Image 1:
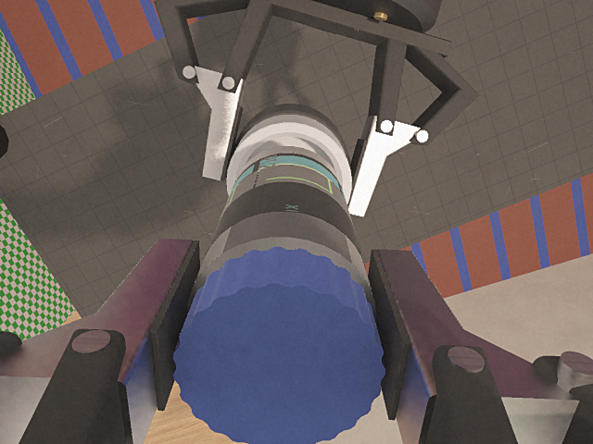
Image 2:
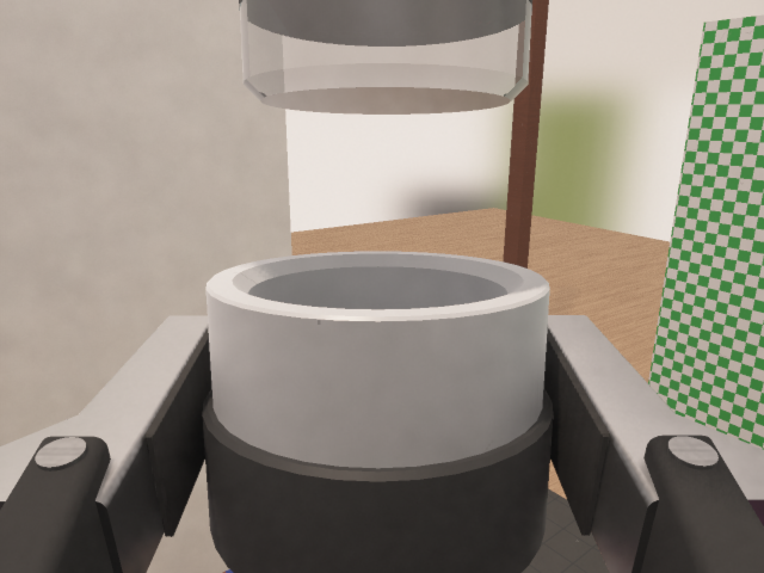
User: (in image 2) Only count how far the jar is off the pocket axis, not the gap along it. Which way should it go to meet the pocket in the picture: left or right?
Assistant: Left

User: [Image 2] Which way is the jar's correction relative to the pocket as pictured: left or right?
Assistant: Left

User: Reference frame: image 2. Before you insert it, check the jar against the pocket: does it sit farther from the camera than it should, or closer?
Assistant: Closer

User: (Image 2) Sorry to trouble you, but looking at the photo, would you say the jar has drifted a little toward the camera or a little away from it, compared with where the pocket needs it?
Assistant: toward

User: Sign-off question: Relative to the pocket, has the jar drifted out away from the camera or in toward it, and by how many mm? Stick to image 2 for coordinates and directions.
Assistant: In toward the camera, 3.6 mm
